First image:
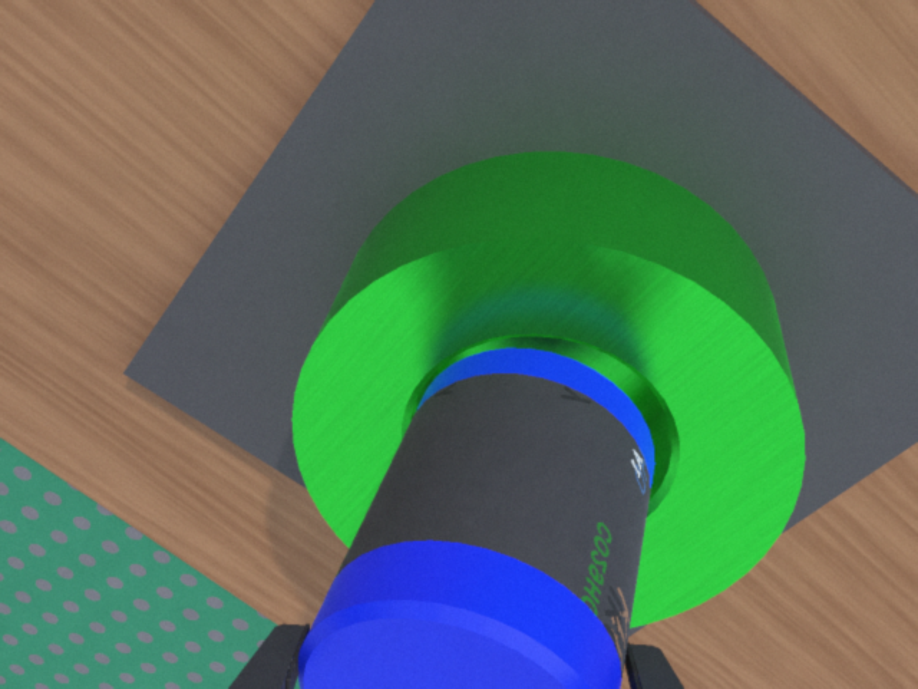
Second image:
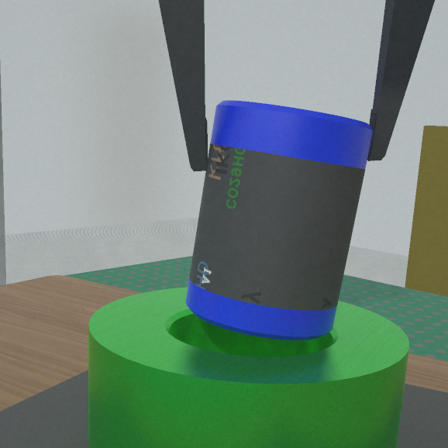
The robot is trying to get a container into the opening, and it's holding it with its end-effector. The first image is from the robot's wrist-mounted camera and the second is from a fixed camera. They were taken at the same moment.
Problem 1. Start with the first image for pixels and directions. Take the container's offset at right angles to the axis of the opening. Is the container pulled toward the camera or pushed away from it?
pulled
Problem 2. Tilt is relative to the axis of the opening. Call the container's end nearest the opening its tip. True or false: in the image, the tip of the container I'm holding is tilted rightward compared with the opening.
True
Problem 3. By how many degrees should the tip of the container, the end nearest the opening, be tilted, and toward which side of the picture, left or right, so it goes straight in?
7° to the left
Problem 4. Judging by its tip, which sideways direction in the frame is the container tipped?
Right
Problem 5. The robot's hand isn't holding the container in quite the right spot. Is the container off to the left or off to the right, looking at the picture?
It's off to the left.
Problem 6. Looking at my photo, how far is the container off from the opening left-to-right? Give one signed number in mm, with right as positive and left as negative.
-1.2 mm
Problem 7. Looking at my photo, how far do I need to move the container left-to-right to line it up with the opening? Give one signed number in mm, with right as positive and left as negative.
+1.2 mm
